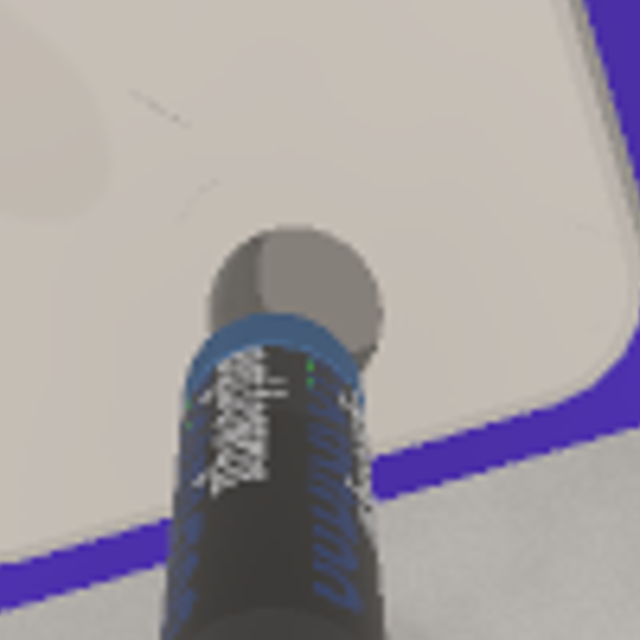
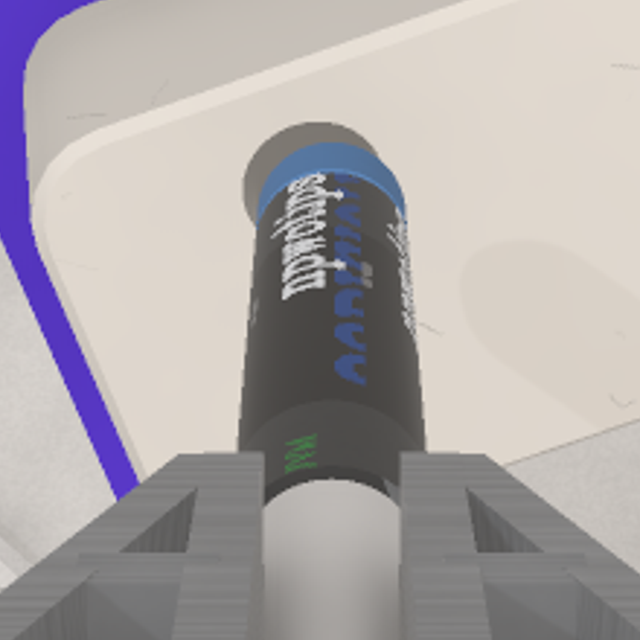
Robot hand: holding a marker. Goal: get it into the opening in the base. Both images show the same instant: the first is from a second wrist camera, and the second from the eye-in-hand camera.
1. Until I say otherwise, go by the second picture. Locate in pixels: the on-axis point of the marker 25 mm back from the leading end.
[331, 317]
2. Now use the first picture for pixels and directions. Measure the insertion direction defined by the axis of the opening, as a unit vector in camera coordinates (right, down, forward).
[0.13, -0.22, 0.97]
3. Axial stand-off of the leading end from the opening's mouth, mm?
12.0 mm
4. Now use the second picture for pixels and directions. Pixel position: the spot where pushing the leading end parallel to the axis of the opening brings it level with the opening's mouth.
[313, 146]
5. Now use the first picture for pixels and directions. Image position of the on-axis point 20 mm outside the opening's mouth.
[256, 353]
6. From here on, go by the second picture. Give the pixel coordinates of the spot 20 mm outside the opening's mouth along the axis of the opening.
[345, 298]
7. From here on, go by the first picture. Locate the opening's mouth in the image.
[294, 315]
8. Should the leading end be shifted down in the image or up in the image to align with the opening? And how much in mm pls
up, 3.9 mm
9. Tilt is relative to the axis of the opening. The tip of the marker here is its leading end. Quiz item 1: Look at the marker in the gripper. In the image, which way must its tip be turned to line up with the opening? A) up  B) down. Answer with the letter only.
B
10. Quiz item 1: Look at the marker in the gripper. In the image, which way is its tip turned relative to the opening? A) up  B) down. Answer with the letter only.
A
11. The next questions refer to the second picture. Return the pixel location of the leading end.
[331, 209]
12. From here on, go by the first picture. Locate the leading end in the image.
[273, 394]
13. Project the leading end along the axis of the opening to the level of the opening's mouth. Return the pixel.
[295, 369]
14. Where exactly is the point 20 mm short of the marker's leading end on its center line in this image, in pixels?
[273, 492]
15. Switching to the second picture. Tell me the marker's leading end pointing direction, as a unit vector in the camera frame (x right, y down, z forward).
[0.00, -0.36, 0.93]
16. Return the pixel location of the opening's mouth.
[313, 187]
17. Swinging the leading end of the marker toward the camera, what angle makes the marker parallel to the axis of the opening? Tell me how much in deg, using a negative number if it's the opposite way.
10.2
